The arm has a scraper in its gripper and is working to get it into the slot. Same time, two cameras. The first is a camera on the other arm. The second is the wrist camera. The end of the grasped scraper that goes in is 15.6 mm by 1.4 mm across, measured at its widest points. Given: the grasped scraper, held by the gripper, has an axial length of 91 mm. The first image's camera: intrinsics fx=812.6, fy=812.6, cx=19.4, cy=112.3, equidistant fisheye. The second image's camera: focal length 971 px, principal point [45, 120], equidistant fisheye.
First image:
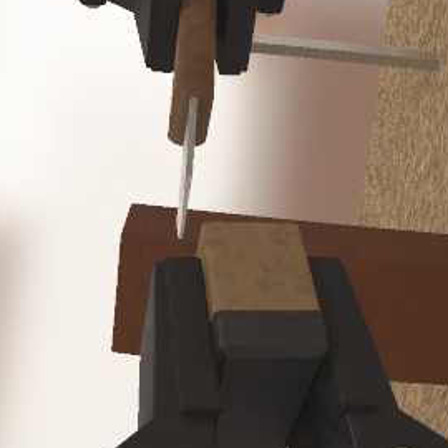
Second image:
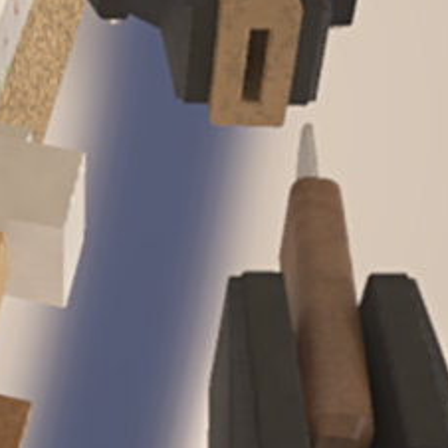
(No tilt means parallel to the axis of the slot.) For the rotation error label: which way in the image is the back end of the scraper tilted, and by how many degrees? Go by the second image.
Left, 4°

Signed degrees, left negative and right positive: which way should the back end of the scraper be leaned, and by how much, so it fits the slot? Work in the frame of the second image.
+4°

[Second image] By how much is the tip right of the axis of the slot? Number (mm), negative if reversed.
6.0

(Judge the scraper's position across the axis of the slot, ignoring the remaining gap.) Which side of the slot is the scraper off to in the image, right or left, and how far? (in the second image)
Right, 6.0 mm

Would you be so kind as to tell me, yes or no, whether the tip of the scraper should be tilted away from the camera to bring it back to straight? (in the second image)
No

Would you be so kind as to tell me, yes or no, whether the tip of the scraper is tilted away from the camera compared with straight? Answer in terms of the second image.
Yes

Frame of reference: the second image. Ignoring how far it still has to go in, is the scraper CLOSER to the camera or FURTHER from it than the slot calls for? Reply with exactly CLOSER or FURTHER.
FURTHER

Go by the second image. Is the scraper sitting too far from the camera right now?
Yes

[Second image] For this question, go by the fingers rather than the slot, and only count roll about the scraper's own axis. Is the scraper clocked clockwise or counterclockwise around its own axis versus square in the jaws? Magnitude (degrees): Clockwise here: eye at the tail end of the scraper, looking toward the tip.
Clockwise, 1 deg
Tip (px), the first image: [181, 231]
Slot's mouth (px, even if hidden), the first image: [236, 286]
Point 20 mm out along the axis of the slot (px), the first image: [223, 211]
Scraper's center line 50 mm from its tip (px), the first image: [193, 64]
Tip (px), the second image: [301, 140]
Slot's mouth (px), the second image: [255, 67]
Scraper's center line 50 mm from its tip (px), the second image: [314, 287]
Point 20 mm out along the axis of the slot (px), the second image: [266, 123]
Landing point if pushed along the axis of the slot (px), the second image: [288, 87]
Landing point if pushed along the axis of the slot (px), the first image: [189, 303]
